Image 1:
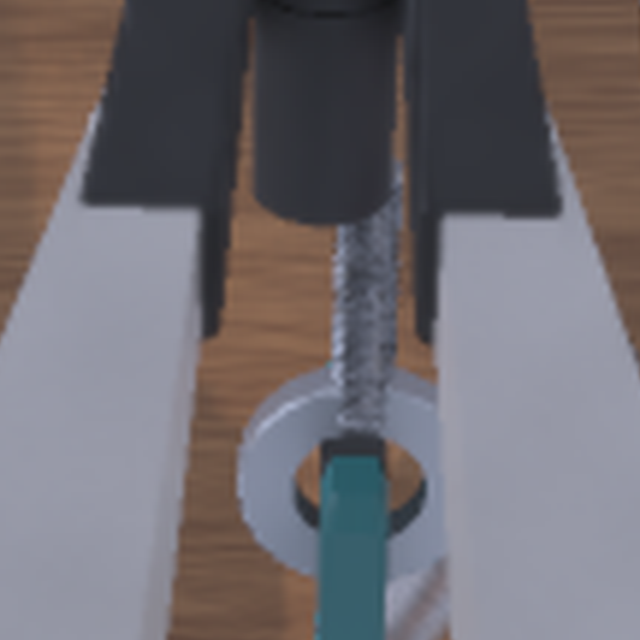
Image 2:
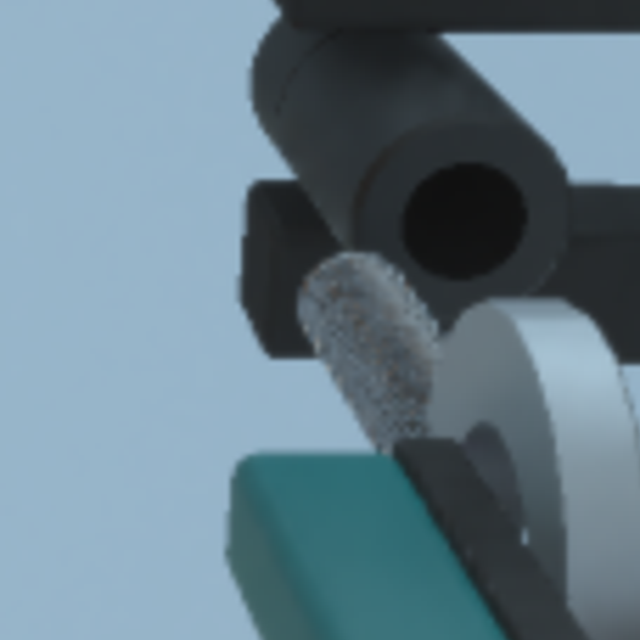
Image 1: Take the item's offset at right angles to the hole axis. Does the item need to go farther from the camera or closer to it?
Closer to the camera, by 4.9 mm.
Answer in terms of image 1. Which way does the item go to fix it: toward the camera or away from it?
Toward the camera, 4.9 mm.
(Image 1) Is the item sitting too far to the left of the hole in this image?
No
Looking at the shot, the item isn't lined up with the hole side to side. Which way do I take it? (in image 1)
Left
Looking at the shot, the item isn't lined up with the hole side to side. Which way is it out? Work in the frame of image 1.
Right
